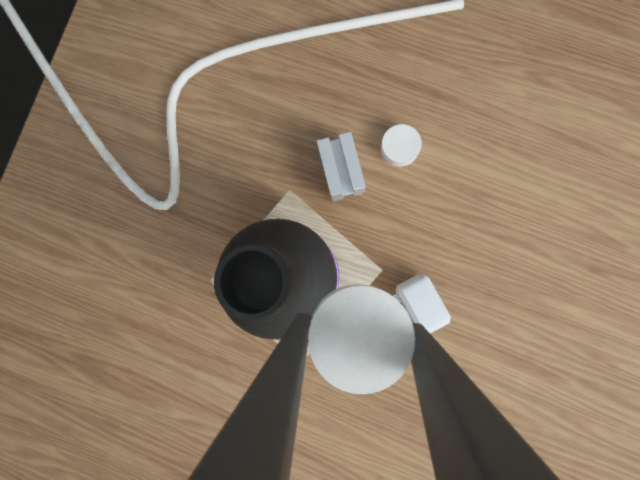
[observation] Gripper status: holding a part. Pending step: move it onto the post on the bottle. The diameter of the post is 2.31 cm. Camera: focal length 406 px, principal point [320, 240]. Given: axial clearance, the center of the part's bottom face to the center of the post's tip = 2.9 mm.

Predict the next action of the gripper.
Tilt the part's back end 3.5 degrees left, pivoting on its leading end. Move the part 31.5 mm left and 14.1 mm toward the top of the picture. Then push it straight on.
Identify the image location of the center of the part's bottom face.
[357, 332]
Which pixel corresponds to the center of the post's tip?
[251, 282]
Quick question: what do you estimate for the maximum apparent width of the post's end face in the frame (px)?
75 px
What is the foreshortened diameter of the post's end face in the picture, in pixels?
73 px
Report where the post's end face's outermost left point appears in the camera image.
[214, 281]
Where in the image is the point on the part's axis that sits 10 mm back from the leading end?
[361, 338]
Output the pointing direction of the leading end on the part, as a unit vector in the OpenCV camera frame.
[0.00, 0.06, 1.00]
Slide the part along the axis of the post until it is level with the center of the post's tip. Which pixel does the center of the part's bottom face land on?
[357, 330]
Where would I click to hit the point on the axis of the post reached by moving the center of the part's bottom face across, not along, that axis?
[248, 282]
